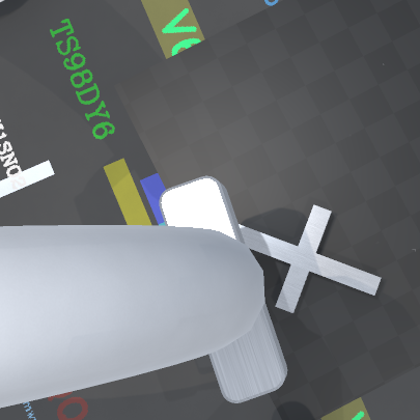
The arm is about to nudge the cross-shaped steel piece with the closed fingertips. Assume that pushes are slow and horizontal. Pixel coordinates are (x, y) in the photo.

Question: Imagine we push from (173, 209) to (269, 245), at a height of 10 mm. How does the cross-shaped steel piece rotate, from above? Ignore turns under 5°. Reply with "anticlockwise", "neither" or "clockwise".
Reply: neither
